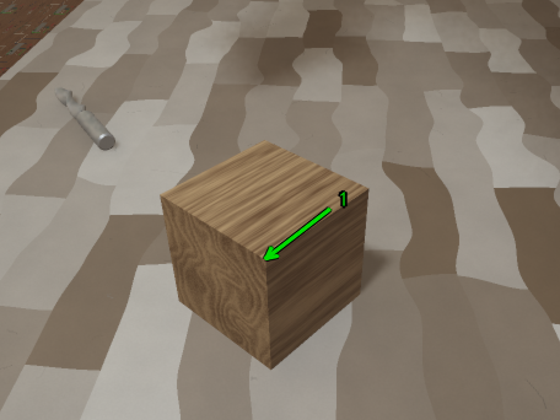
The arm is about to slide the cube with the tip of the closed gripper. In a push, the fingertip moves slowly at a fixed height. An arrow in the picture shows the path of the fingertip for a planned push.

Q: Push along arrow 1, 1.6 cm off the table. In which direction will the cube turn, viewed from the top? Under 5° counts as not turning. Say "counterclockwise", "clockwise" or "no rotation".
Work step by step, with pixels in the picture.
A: The push goes from [329, 209] to [266, 258].
In the picture, it goes mostly left.
The center of mass is at [267, 248]. Projected to the push's height, it's at [268, 271].
The push's line passes above the center of mass.
Pushing left, above the center of mass, turns it counterclockwise.
Answer: counterclockwise
